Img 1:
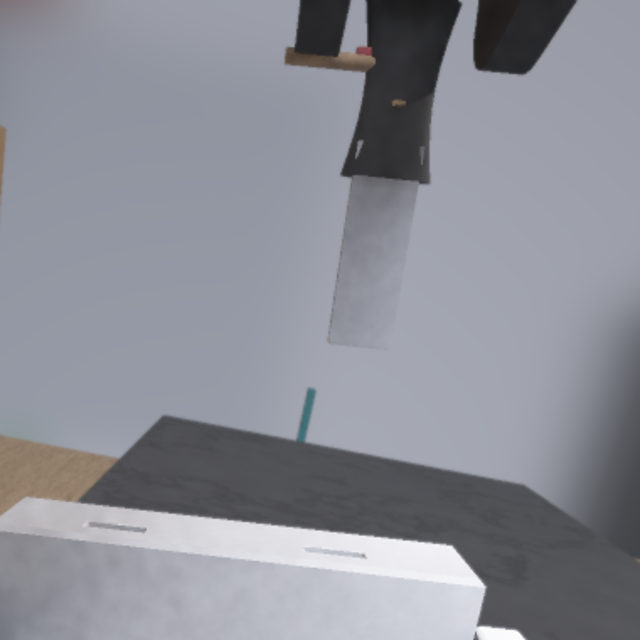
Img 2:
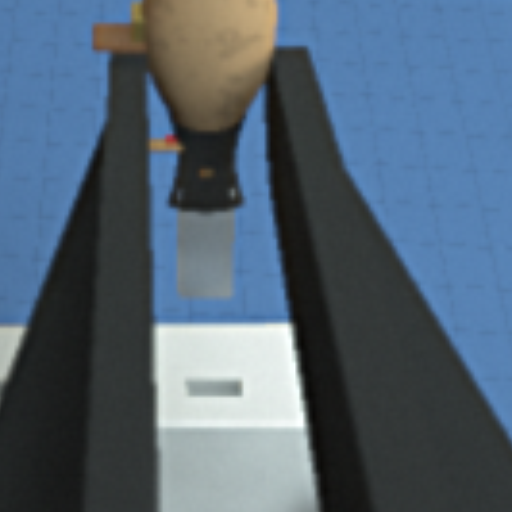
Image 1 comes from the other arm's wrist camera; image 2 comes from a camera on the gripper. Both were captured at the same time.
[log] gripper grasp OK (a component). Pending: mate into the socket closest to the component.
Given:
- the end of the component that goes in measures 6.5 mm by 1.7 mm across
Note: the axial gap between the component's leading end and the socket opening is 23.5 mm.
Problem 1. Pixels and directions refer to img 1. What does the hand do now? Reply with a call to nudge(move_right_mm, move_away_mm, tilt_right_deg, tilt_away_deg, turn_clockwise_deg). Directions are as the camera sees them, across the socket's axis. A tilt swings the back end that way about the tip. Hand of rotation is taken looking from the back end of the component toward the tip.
nudge(1.1, 3.3, 0, 0, 0)
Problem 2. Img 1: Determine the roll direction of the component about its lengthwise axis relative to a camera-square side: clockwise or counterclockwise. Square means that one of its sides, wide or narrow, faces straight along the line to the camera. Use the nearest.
counterclockwise
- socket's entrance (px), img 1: [334, 551]
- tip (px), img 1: [358, 346]
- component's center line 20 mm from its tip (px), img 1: [392, 131]
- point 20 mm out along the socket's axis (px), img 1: [362, 379]
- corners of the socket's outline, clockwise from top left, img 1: [303, 545], [363, 552], [366, 558], [305, 551]
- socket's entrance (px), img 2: [213, 387]
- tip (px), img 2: [204, 291]
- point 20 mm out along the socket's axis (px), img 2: [215, 289]
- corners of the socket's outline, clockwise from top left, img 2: [185, 379], [240, 379], [242, 396], [186, 396]
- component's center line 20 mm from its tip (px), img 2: [206, 177]
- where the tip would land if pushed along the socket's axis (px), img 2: [203, 409]
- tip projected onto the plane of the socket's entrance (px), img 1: [324, 557]
